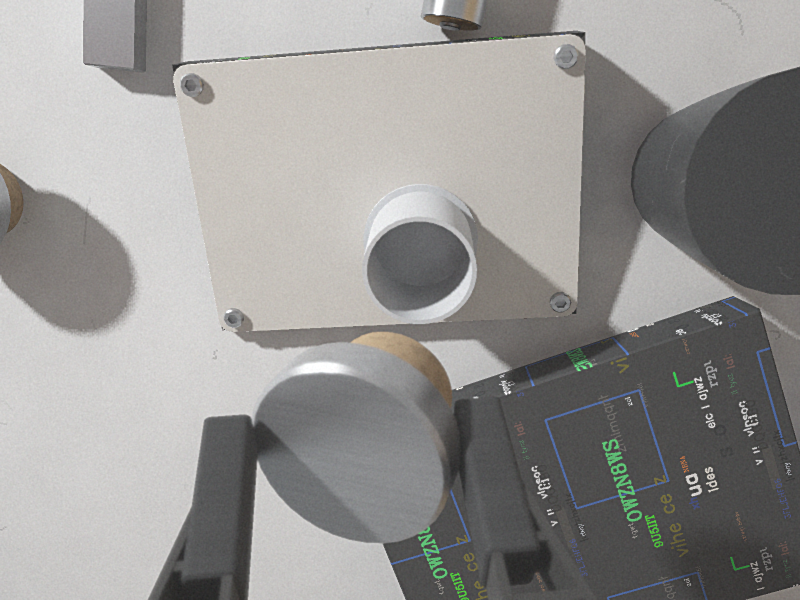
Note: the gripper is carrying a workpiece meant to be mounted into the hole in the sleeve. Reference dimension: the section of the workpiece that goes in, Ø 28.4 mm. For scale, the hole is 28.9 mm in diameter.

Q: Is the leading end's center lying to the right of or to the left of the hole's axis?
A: left

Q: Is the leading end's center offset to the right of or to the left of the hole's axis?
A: left

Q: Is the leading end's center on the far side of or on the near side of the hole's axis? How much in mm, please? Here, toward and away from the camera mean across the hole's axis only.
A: 9 mm to the far side

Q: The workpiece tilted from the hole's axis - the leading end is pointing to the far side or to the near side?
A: near side

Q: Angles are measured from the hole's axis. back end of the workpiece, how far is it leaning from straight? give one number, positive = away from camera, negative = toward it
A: +3.1°

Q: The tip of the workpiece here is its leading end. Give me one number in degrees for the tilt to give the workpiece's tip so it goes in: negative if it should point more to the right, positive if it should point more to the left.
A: +16.3°

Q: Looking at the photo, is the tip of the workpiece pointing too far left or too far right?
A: It's pointing too far right.

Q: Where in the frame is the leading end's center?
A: (392, 387)

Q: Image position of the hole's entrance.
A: (419, 272)

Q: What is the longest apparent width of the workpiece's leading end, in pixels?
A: 123

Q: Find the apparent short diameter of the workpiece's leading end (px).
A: 98

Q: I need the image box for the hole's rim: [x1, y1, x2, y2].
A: [366, 221, 471, 319]

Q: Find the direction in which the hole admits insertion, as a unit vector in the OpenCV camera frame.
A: [0.05, -0.40, 0.91]

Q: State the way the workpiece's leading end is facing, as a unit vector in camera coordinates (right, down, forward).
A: [0.34, -0.41, 0.85]

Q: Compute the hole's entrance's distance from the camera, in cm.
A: 19.2 cm

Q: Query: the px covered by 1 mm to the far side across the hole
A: 3.4

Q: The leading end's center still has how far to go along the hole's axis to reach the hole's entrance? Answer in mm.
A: 48 mm

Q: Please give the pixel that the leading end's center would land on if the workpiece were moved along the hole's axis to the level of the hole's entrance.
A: (400, 300)

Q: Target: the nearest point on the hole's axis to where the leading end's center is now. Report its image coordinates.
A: (415, 351)

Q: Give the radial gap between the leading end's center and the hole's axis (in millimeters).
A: 10
